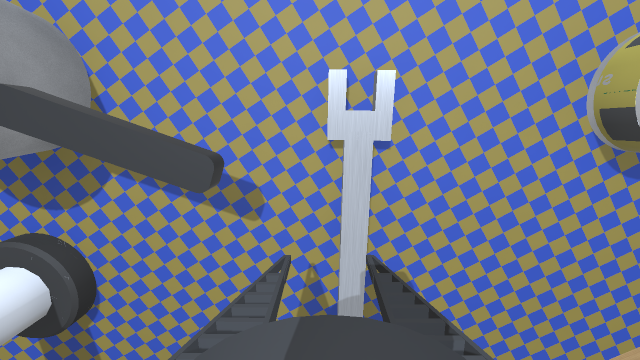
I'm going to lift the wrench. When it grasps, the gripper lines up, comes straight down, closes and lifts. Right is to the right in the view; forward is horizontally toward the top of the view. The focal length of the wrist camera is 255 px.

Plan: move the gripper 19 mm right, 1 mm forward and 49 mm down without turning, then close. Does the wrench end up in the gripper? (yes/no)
yes
